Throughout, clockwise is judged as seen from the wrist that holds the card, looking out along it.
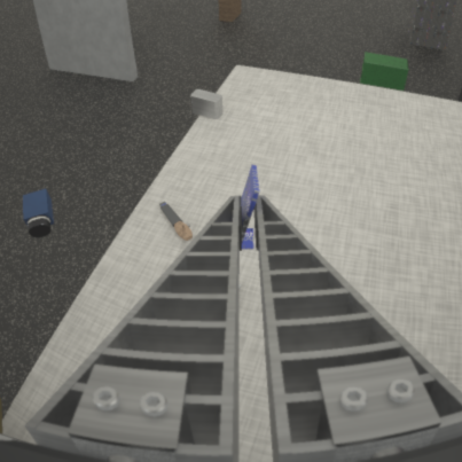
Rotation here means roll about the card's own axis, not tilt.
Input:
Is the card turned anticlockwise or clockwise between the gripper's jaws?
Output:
clockwise
